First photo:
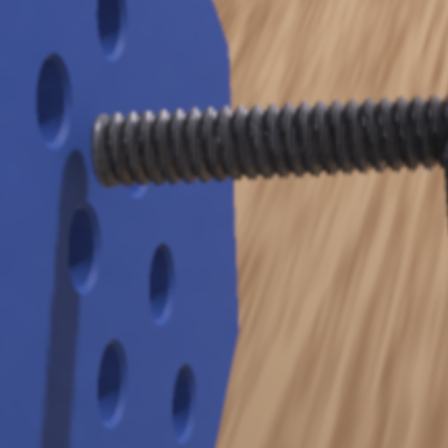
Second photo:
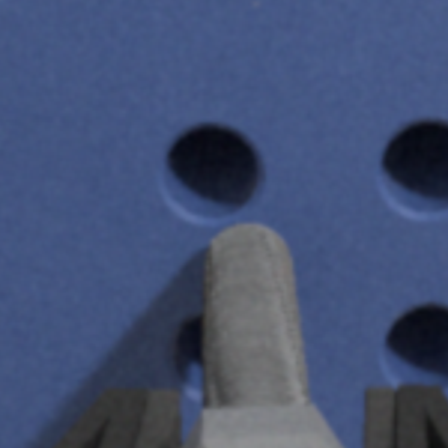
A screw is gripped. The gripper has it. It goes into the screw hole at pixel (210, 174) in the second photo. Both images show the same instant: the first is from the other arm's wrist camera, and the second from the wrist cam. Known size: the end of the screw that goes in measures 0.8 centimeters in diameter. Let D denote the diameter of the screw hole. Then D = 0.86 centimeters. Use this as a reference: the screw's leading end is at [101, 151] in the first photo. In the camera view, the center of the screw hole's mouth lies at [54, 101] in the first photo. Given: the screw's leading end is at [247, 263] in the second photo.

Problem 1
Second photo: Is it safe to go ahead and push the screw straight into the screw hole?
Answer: Not yet. Tilt the screw's rear end 3 degrees to the left and 2 degrees away from the viewer, pivoting on its tip. Shift the screw 4.4 mm to the left and 6.9 mm toward the viewer. Then slide it straight in.

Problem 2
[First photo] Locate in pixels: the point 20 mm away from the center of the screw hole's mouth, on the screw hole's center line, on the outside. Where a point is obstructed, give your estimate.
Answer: [245, 99]

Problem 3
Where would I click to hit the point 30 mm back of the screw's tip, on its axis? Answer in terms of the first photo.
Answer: [386, 135]

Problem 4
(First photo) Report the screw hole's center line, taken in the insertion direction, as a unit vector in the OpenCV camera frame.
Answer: [-0.97, 0.01, 0.25]

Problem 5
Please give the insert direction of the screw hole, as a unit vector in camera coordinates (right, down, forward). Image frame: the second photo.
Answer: [-0.03, -0.30, 0.95]

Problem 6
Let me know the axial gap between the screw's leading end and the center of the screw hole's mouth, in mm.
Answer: 2.6 mm

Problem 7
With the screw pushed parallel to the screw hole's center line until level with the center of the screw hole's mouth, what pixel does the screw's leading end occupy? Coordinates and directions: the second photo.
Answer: [248, 253]

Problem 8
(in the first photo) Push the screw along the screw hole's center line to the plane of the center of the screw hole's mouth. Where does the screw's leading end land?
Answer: [77, 151]

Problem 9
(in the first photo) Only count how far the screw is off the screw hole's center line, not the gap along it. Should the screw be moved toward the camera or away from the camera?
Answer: toward the camera

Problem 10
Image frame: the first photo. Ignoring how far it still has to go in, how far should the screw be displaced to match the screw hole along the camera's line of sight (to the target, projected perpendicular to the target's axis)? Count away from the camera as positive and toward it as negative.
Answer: -6.4 mm
